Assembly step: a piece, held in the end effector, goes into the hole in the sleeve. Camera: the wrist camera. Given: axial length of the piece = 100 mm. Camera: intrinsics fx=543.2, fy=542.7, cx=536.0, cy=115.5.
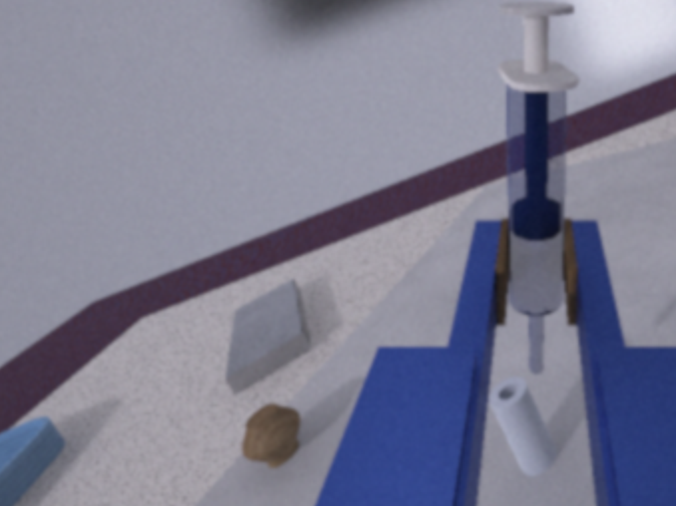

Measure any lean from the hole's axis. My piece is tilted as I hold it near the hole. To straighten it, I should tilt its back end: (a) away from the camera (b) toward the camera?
a
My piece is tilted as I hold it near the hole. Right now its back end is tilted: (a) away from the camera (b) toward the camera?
b
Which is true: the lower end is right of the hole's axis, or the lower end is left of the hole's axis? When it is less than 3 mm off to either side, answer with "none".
right
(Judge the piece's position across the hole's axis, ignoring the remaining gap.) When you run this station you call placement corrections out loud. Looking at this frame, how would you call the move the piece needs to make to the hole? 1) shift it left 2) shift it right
1
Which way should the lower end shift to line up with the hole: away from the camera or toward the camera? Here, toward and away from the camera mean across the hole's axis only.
away
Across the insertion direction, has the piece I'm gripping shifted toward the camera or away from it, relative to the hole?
It has shifted toward the camera.
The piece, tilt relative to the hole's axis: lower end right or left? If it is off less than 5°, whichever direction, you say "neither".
left
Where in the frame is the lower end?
(536, 369)
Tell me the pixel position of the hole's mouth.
(507, 391)
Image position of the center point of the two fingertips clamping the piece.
(536, 241)
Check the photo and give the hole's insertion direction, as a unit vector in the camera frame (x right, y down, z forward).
[0.37, 0.91, 0.20]
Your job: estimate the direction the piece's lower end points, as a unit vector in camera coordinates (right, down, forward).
[0.00, 0.96, 0.29]
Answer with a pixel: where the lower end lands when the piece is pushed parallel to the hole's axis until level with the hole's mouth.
(542, 382)
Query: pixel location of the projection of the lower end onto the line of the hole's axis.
(501, 379)
